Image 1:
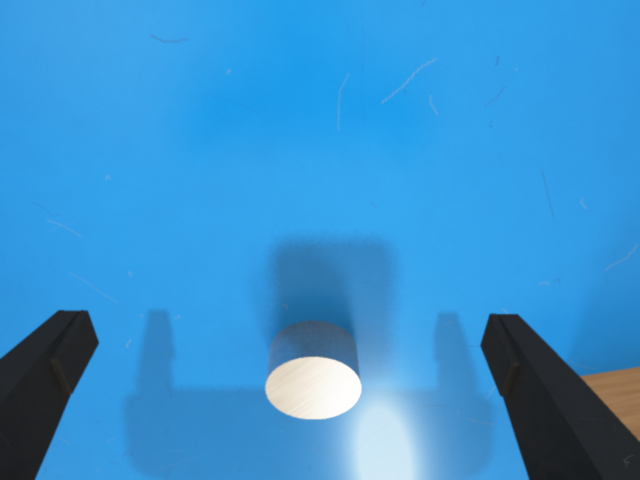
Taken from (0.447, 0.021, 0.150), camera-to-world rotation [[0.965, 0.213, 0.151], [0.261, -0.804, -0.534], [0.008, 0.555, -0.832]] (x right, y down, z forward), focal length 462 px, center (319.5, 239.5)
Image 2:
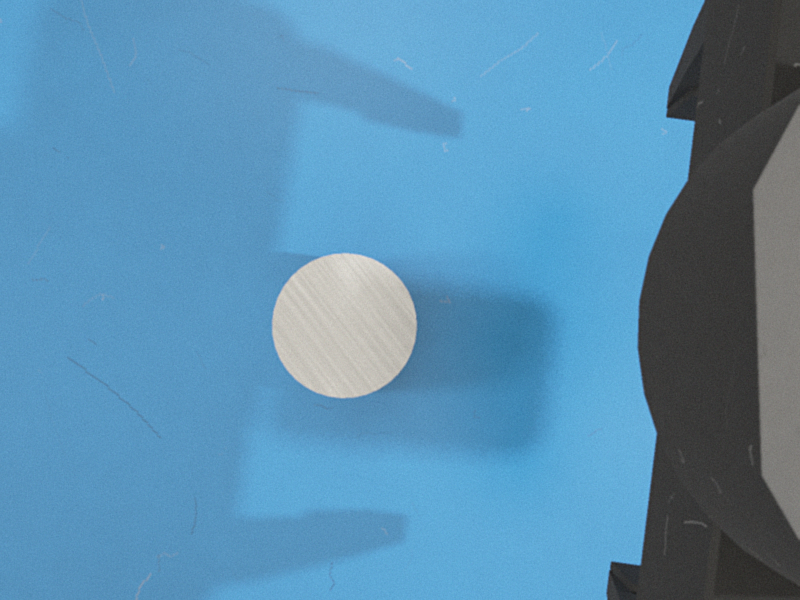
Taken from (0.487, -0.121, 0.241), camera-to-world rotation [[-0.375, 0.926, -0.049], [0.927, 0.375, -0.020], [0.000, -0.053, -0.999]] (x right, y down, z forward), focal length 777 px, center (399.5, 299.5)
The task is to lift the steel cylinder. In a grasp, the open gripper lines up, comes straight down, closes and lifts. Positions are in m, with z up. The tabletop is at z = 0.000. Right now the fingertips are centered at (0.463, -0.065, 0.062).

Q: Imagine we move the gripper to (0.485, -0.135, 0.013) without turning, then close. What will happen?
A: It's held firmly, and lifts cleanly.

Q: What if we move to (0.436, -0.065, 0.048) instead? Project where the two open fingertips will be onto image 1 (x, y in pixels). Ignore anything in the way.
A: (11, 274) and (381, 277)

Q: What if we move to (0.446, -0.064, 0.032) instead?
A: (75, 244) and (407, 247)

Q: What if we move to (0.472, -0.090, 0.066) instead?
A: (118, 404) and (477, 406)

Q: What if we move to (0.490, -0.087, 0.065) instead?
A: (185, 405) and (538, 407)
